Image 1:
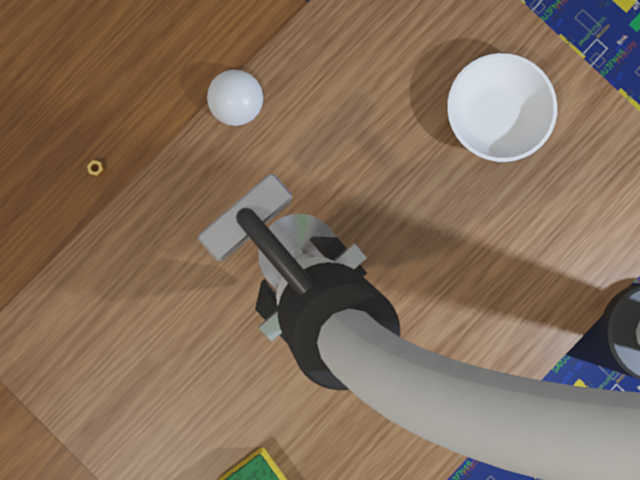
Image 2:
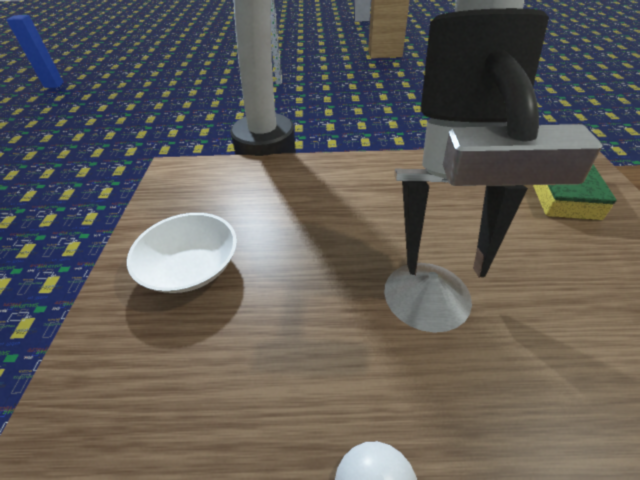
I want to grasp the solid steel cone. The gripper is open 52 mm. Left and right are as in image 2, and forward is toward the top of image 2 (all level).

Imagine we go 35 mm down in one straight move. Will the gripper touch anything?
Yes
